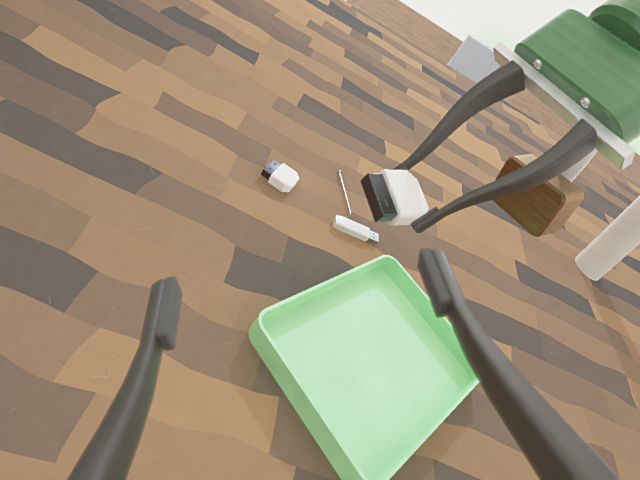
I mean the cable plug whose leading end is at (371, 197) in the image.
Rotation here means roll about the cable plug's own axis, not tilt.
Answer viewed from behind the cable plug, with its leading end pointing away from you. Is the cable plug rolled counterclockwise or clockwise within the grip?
counterclockwise
